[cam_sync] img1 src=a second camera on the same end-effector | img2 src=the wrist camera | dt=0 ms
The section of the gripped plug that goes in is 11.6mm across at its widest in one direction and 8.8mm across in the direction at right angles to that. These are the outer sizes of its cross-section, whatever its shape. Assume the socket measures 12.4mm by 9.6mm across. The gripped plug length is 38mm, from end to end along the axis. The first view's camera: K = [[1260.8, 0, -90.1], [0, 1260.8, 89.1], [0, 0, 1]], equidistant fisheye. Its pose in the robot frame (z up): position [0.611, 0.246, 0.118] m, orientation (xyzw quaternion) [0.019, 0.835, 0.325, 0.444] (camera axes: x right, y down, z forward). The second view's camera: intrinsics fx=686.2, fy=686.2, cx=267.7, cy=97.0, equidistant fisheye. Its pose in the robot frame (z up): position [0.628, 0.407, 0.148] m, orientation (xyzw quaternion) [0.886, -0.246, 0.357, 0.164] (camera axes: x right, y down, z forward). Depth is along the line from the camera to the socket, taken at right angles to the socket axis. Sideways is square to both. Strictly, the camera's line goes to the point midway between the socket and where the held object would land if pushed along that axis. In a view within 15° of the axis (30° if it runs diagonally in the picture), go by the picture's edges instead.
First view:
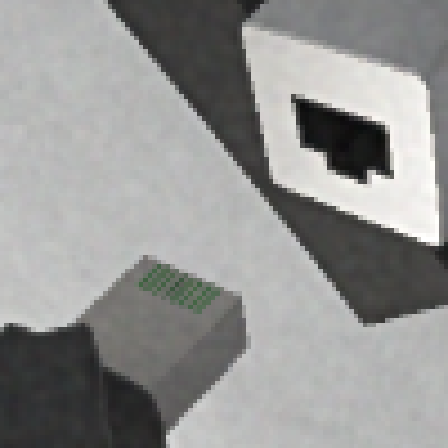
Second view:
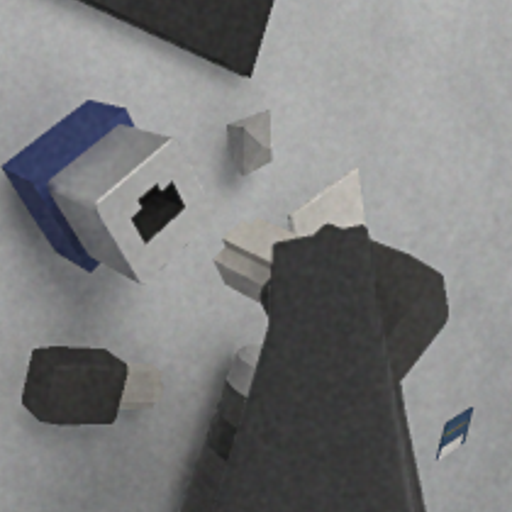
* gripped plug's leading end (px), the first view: [198, 299]
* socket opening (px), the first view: [342, 136]
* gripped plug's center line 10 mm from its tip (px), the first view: [130, 366]
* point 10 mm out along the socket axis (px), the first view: [286, 194]
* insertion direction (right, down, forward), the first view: [0.73, -0.56, 0.39]
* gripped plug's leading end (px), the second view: [240, 250]
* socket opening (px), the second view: [158, 212]
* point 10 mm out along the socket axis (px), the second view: [189, 225]
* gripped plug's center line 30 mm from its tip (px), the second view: [374, 314]
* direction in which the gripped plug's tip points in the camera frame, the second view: [-0.70, -0.19, 0.69]
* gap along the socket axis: 25.7 mm
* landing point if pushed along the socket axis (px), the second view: [154, 216]
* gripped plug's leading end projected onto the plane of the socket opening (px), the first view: [351, 140]
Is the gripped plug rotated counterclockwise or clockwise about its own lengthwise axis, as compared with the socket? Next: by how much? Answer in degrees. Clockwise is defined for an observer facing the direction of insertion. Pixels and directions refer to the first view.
clockwise, 0.2 degrees
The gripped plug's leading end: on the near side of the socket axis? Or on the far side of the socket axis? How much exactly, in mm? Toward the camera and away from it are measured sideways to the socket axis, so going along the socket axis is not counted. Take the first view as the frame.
near side, 0.7 mm
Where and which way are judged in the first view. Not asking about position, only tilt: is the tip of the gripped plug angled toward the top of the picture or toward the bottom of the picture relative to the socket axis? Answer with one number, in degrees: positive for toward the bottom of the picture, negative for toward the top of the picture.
0.1
